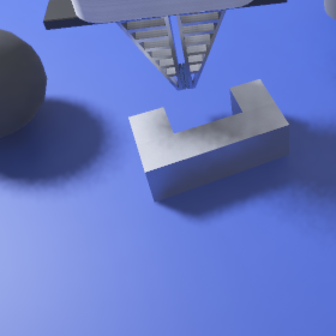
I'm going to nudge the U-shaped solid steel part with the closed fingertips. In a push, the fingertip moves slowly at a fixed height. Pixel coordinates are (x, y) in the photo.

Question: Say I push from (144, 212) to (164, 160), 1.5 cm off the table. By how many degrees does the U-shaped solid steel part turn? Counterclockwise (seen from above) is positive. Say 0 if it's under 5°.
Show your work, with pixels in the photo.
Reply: In the photo, it goes mostly up.
The center of mass is at (212, 140).
The push's line passes left of the center of mass.
Pushing up, left of the center of mass, turns it clockwise.
Answer: -17
